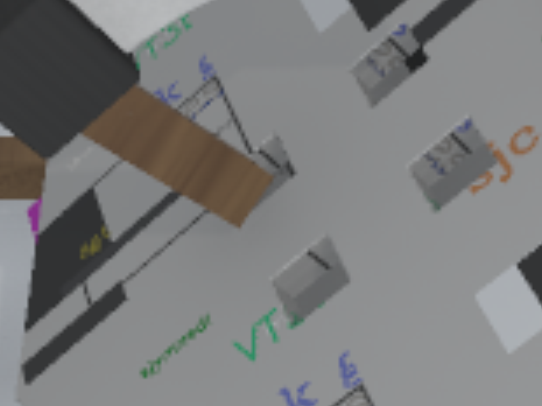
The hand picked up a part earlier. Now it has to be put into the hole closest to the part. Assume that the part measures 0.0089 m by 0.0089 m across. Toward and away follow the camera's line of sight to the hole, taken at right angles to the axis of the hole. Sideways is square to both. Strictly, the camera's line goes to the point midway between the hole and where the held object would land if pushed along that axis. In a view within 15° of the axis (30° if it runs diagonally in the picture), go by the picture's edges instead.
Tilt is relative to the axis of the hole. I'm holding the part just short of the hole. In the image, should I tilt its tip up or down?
Down
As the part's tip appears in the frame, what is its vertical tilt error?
Tip tilted up
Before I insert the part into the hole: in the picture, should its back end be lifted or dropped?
Lifted
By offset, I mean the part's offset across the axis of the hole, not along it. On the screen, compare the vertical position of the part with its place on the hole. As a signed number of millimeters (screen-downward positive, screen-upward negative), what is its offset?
+3 mm
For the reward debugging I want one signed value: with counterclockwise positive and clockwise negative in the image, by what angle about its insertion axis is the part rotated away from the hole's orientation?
17°
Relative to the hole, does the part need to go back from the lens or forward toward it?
Back from the lens, 3 mm.
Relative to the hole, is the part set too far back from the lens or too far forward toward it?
Too far forward toward the lens, 3 mm.
